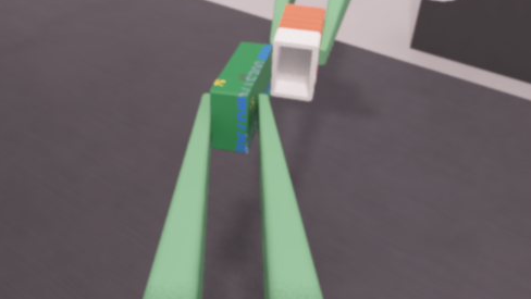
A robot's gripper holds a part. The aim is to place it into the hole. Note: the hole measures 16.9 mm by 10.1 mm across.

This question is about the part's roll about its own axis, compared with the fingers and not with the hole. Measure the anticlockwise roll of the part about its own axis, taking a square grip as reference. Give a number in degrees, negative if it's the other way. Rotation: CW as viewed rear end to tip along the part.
0
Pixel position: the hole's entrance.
(293, 71)
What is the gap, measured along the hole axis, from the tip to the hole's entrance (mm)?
1.8 mm
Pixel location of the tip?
(256, 68)
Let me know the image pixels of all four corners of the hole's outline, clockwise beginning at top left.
(277, 45), (312, 49), (307, 96), (274, 92)
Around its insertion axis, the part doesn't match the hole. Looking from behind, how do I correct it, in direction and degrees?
Clockwise by 3°
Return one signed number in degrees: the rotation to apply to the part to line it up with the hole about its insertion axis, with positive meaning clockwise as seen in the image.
3
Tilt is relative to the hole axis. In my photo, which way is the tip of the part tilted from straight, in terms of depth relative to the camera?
Away from the camera
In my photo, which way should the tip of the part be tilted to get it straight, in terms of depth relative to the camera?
Toward the camera
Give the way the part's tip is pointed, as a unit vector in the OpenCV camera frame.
[0.24, -0.42, 0.87]
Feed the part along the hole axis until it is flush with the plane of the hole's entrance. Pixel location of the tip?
(258, 65)
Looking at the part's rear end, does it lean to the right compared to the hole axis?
No
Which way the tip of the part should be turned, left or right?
It should be turned to the left.
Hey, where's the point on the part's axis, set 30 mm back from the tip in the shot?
(232, 115)
